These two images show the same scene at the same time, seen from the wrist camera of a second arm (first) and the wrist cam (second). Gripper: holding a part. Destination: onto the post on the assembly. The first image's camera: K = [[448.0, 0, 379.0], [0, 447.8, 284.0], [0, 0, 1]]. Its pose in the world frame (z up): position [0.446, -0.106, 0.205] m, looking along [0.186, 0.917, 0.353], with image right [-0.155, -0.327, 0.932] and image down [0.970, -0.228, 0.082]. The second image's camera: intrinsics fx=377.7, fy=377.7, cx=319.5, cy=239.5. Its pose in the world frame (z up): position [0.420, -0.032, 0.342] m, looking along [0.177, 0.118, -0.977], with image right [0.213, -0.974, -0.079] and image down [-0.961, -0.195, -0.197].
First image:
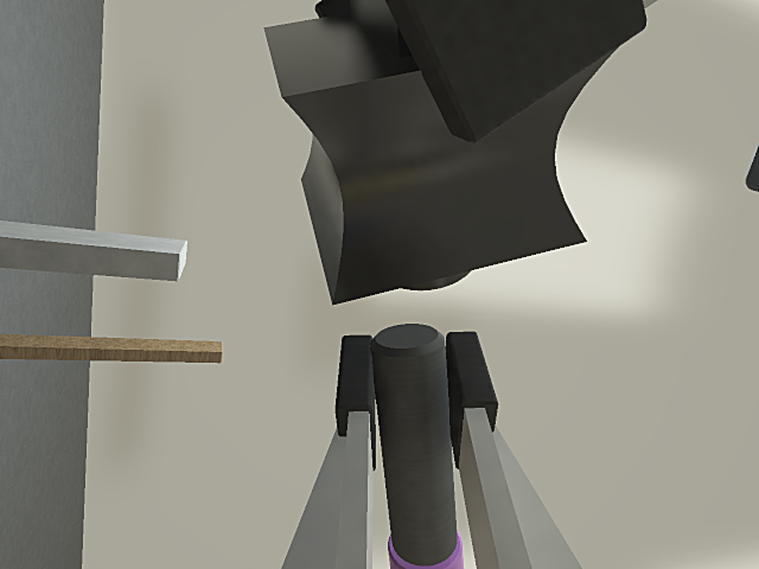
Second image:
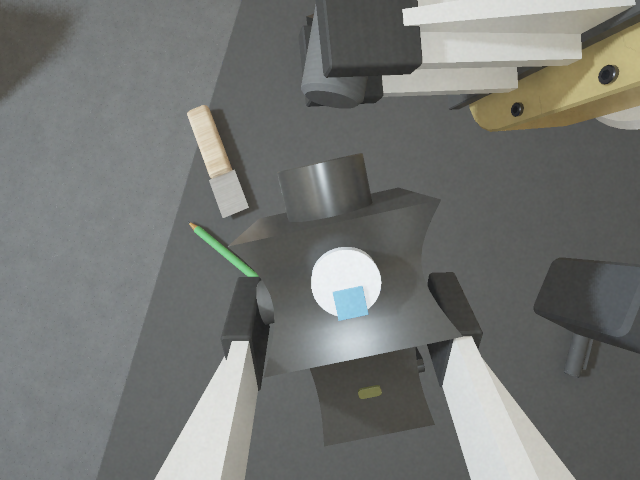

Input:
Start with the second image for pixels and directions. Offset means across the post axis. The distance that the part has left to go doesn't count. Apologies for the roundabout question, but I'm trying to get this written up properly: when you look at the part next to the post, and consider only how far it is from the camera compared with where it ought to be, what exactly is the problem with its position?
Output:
It's too close to the camera

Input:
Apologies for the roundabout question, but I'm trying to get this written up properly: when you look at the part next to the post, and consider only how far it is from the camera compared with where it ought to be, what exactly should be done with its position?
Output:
Move it farther from the camera

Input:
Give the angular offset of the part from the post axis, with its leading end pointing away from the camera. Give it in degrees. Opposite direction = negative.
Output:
-6

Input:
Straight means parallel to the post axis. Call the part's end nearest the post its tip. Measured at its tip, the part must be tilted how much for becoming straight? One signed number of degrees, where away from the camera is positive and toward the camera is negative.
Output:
+6°

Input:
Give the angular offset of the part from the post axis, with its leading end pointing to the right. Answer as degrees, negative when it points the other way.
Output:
-23

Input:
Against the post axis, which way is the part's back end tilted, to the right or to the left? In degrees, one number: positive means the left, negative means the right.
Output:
-23
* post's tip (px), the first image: (406,335)
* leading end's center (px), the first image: (423,257)
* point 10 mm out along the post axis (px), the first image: (402,294)
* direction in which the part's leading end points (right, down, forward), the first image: [0.11, 0.76, 0.64]
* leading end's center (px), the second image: (319,162)
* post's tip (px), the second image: (331,100)
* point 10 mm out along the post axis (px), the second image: (324,136)
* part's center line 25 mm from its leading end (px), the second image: (339,251)
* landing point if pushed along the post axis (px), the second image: (332,94)
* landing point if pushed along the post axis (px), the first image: (428,331)
